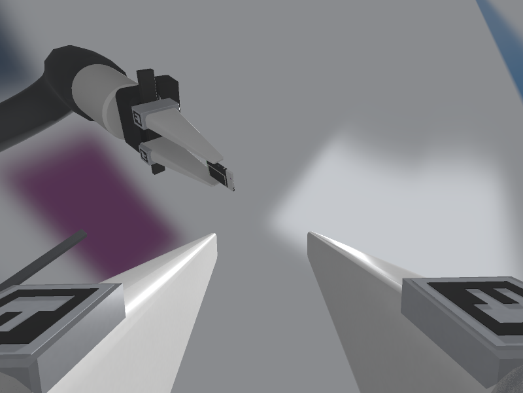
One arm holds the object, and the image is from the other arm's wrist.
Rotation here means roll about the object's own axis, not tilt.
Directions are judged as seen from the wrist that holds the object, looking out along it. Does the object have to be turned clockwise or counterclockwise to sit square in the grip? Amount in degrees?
13 deg counterclockwise
